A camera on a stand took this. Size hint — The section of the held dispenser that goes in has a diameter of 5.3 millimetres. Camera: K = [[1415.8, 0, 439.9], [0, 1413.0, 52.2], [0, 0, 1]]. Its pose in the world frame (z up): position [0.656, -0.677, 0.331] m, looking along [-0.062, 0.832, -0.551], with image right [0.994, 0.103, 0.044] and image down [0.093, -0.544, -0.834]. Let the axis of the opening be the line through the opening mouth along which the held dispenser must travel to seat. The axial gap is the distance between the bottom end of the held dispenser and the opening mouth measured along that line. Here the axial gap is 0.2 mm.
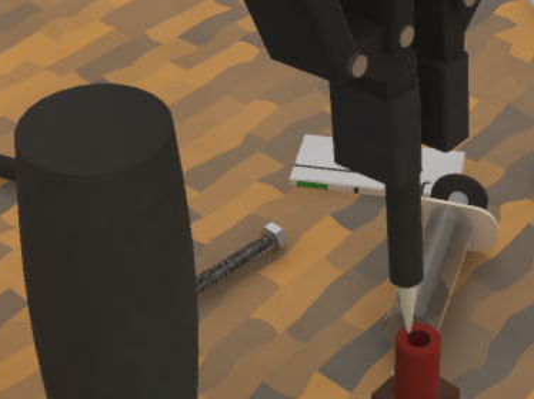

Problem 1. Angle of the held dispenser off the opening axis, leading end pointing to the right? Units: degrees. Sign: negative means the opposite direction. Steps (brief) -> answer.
Leading end at (408, 331)
30 mm back along its center line: (404, 231)
If it were straight, that would be at (412, 237)
The difference has a component of 8.6 px to the left
At about 4.3 px/mm, that's 8.6 / 4.3 = 2.0 mm
Its top leans asin(2.0 / 30) = 4° that way, so its leading end points to the right
Final answer: +4

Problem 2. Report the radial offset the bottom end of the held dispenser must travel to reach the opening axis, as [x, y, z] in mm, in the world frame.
[2.6, -2.0, 0.0]

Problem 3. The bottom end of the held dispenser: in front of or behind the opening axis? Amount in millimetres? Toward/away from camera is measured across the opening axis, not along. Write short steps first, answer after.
Leading end at (408, 331), opening at (418, 338)
Gap along the axis ≈ 0.2 mm
Pushed straight in, it lands at (408, 331)
Its miss has a component of 6.6 px away from the viewer
Scale that way ≈ 2.95 px/mm
Offset = 6.6 / 2.95 = 2.2 mm
Final answer: 2.2 mm behind

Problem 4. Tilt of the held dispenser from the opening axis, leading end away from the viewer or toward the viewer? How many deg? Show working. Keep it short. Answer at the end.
If it were straight, the held dispenser would be seen about 45° from end-on
It's seen about 50° from end-on
Its top leans 50 - 45 = 5° away from the viewer, so its leading end points toward the viewer
Final answer: 5° toward

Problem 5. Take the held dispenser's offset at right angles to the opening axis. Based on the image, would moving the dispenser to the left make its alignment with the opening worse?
Yes

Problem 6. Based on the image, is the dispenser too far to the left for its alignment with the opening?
Yes

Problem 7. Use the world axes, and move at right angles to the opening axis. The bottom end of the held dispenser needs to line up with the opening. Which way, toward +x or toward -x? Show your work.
Move to the right ≈ 2.4 mm, along [1.00, 0.09, 0.00]
Move away from the viewer ≈ -2.2 mm, along [-0.09, 1.00, 0.00]
x: 2.4 × 1.0 + -2.2 × -0.09 = 2.6 mm
Final answer: +x
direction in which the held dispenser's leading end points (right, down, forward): [0.02, 0.87, 0.48]
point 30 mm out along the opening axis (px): (423, 244)
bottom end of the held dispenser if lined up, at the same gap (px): (418, 338)
